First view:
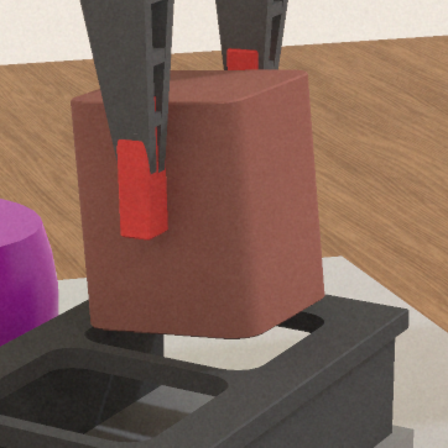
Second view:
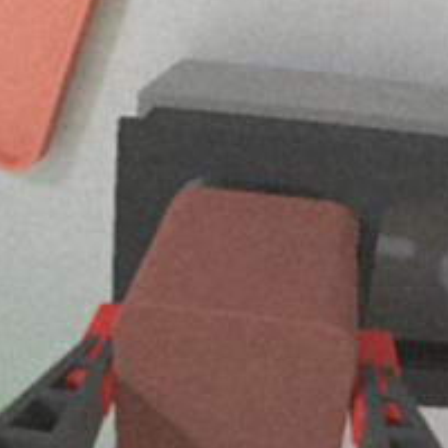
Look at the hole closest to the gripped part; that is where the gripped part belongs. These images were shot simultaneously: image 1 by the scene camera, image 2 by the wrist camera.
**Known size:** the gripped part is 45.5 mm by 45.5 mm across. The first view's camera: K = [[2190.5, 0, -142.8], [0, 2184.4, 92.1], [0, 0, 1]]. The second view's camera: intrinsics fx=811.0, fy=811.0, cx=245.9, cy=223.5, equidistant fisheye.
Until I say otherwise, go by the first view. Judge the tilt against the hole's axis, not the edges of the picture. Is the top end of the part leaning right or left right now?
Left
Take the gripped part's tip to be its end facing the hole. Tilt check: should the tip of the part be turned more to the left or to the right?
left
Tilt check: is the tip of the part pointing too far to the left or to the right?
right
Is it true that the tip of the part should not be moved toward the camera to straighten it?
Yes
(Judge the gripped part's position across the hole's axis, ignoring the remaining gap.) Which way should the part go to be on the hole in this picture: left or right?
left
